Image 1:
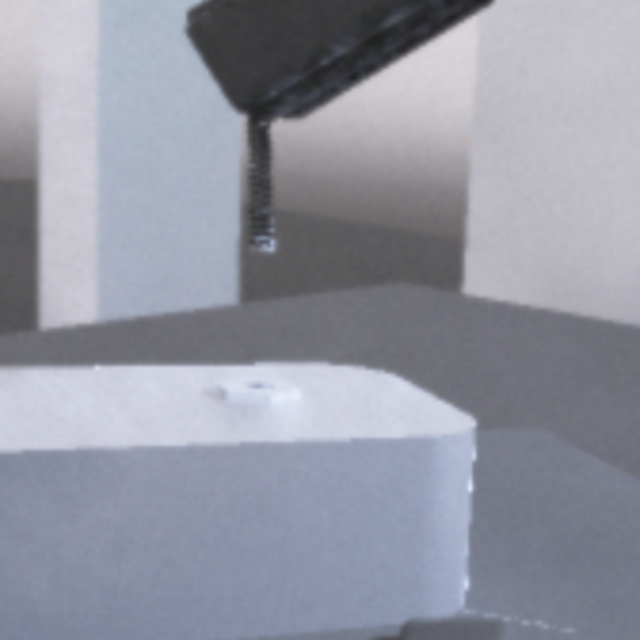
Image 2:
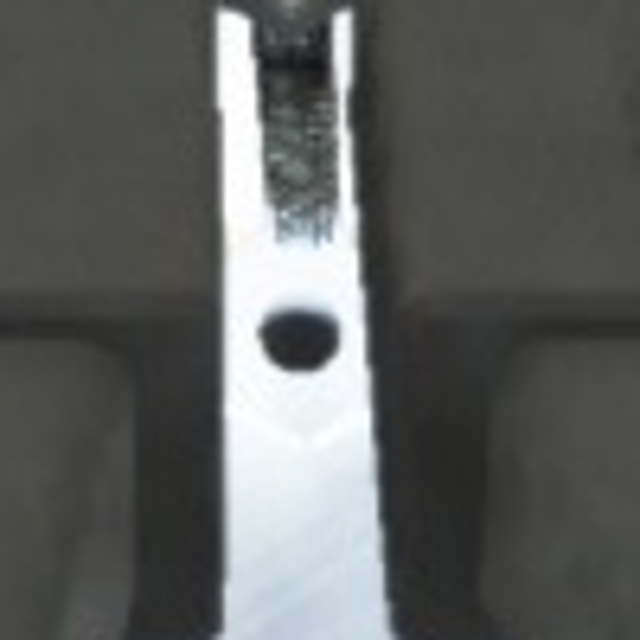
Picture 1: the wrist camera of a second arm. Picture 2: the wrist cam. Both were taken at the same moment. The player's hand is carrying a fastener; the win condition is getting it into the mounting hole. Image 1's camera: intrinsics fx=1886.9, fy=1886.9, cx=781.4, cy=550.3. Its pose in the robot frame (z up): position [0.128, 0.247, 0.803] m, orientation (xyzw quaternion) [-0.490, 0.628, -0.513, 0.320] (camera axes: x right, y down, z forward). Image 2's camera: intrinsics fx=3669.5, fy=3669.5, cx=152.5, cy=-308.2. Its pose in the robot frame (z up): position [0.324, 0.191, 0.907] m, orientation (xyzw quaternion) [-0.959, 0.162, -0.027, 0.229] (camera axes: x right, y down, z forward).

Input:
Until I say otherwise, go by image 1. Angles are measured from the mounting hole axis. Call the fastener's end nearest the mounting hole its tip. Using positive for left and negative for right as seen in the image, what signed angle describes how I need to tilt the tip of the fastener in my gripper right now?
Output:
2°

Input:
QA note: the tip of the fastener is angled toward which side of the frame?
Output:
Right

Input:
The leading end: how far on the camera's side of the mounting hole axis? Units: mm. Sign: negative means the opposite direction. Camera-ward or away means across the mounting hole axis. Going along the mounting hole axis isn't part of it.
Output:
0.1
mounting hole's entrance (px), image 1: (257, 385)
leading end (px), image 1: (261, 248)
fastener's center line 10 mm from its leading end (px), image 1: (259, 155)
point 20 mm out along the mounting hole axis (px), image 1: (262, 203)
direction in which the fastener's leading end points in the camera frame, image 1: [-0.06, 0.95, 0.30]
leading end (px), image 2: (303, 218)
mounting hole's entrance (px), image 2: (300, 333)
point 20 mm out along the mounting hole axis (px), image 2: (307, 175)
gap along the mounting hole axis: 15.2 mm
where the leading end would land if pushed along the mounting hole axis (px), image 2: (298, 334)
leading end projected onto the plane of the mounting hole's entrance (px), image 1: (257, 385)

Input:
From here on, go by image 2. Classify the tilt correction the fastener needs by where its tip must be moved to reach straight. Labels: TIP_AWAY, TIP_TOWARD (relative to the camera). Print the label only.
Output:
TIP_AWAY

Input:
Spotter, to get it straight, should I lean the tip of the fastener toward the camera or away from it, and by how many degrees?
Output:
Away from the camera, 2°
